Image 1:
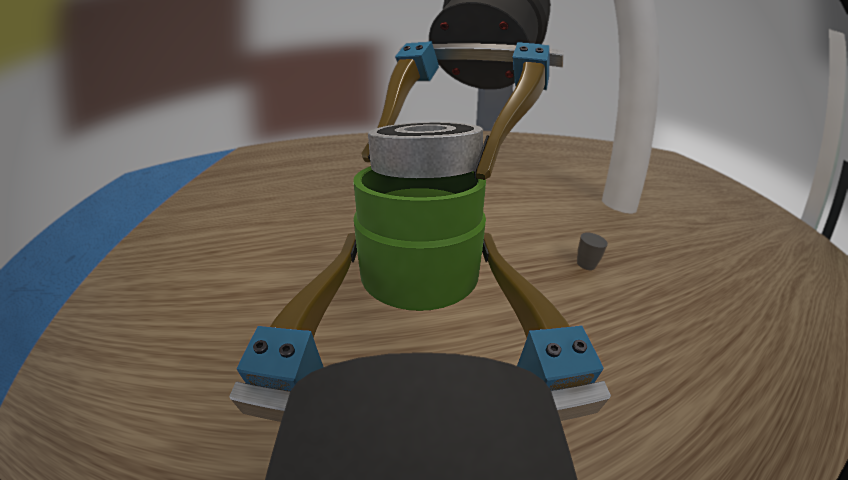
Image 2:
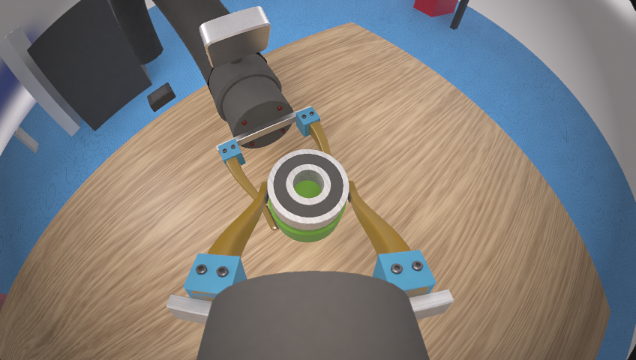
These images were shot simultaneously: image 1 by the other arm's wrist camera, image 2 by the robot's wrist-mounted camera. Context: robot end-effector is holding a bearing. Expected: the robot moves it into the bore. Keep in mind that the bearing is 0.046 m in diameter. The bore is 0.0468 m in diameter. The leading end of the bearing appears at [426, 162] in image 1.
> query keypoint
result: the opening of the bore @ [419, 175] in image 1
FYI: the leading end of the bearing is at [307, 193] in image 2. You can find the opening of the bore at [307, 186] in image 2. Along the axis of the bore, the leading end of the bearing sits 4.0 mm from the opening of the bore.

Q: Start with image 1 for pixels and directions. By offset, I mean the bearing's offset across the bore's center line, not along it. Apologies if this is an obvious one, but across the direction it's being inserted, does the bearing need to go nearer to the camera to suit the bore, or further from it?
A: nearer
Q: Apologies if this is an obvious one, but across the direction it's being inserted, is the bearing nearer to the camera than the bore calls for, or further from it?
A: further
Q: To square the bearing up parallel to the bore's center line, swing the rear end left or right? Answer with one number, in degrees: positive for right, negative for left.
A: 3
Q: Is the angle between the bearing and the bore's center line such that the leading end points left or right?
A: Right
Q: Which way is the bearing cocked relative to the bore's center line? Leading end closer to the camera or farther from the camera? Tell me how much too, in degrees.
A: Closer, 1°
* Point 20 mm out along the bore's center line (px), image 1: [419, 126]
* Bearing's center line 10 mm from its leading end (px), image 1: [425, 138]
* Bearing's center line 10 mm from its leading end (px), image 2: [308, 186]
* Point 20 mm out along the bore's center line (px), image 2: [307, 171]
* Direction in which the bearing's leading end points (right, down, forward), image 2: [-0.07, 0.44, 0.90]
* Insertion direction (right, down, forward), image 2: [-0.02, 0.44, 0.90]
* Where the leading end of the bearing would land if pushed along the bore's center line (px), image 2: [307, 195]
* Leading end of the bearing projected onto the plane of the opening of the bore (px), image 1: [426, 171]
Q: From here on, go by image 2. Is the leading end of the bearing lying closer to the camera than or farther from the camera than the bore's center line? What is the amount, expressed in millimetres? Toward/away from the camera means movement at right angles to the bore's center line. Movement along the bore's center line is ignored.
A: Closer, 6.3 mm
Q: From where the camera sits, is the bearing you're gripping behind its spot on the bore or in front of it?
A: In front
